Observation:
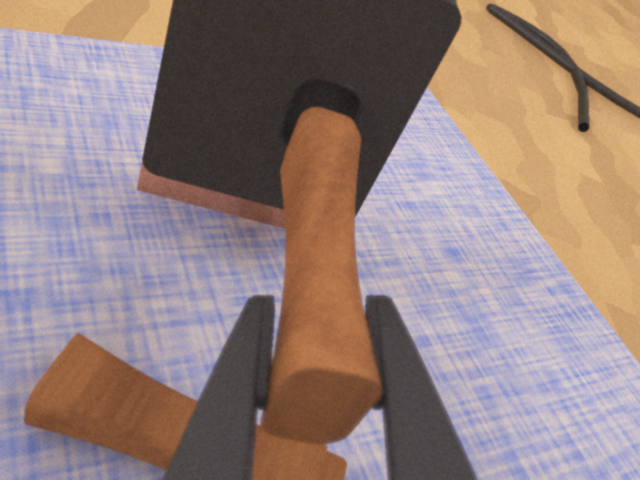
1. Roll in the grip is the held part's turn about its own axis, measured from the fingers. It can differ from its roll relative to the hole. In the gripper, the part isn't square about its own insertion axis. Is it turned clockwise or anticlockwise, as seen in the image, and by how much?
clockwise, 20°
